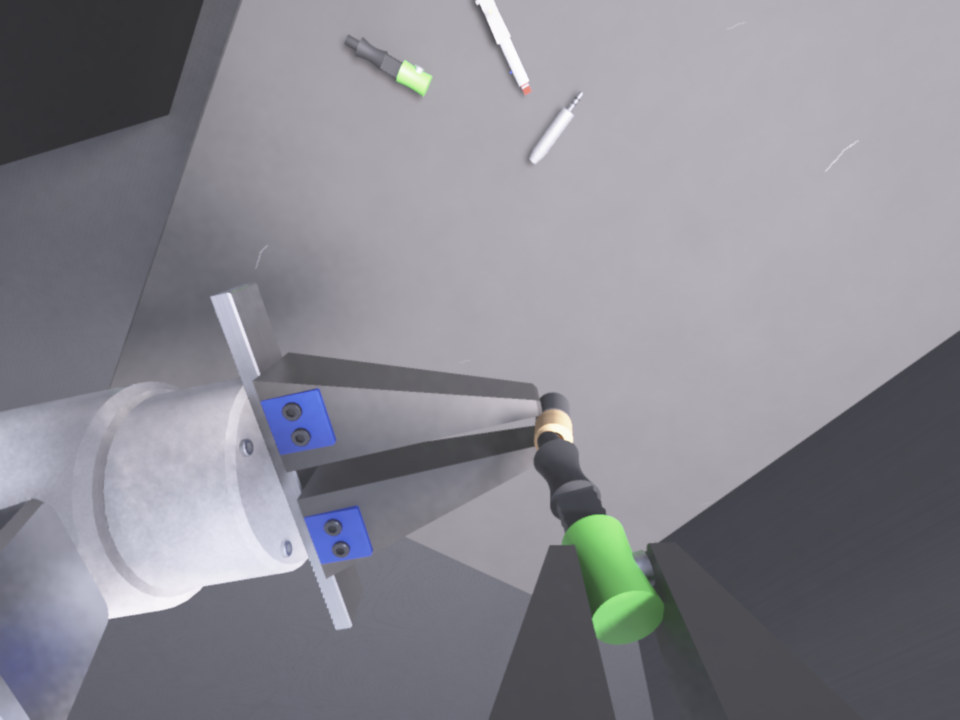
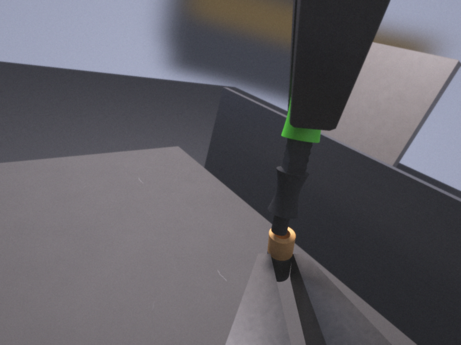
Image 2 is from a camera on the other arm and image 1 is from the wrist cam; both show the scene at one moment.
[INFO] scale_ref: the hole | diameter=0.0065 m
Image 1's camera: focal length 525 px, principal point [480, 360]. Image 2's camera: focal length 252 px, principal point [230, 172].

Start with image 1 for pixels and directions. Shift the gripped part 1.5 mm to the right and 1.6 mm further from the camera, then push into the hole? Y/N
No. Tilt the gripped part's rear end 15° to the left and 7° nearer to the camera, pivoting on its tip. Then make that move, and slide it straight in.
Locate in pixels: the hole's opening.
[553, 441]
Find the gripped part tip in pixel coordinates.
[547, 439]
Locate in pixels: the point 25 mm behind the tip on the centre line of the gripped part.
[574, 499]
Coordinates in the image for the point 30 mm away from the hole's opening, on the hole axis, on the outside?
[553, 505]
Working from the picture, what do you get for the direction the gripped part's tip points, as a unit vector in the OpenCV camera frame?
[-0.14, -0.42, 0.90]
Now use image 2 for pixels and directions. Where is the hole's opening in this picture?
[282, 233]
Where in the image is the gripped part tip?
[278, 231]
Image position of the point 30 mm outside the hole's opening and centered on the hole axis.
[290, 168]
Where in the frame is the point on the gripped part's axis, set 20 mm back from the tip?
[289, 184]
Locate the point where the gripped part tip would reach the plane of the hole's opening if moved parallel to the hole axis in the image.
[278, 235]
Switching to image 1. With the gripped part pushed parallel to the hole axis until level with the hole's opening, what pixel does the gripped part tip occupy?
[547, 436]
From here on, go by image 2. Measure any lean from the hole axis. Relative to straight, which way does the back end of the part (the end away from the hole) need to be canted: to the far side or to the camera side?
Camera side
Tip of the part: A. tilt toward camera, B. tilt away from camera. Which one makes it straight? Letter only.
B
